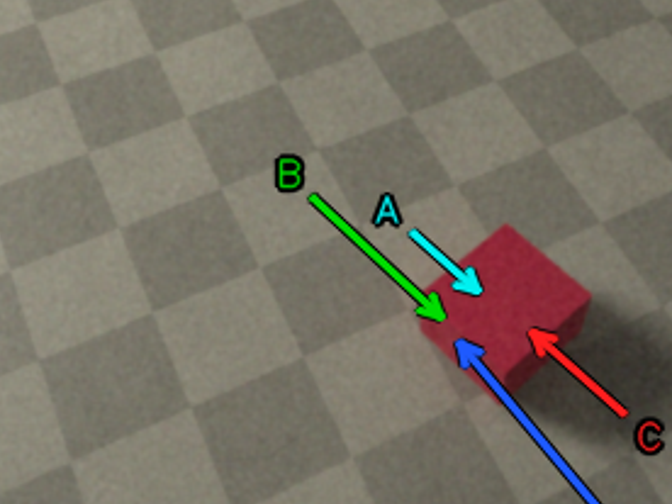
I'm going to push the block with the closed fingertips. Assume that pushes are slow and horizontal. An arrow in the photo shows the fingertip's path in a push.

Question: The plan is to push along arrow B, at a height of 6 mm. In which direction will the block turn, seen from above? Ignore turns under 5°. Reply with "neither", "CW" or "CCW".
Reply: CCW
